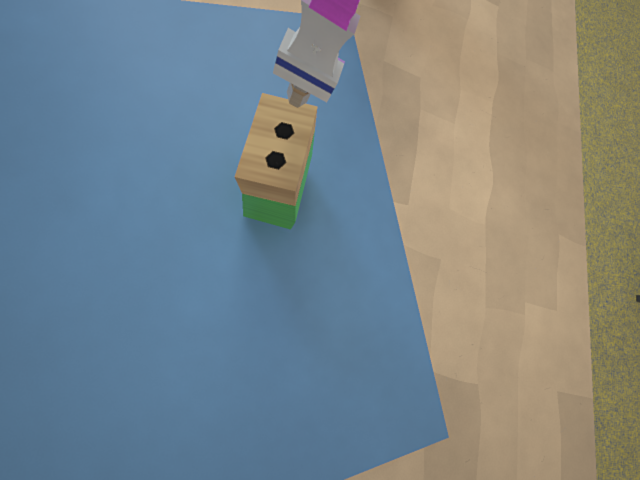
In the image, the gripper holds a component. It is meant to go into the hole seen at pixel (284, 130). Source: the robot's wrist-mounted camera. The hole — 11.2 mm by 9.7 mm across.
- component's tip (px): (295, 100)
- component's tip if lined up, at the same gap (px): (283, 118)
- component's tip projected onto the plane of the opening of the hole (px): (295, 113)
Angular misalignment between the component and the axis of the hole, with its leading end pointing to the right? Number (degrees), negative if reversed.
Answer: -15
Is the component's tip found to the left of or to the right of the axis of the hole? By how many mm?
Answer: 6.2 mm right
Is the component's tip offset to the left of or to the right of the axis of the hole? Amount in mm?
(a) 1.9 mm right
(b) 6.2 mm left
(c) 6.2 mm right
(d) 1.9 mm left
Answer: c
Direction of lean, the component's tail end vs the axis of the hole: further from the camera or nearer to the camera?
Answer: nearer
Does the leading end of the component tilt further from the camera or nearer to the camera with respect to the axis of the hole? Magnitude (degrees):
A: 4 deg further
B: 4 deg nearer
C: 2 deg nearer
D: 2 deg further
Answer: A
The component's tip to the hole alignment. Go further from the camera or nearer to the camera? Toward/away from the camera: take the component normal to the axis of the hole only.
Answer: nearer
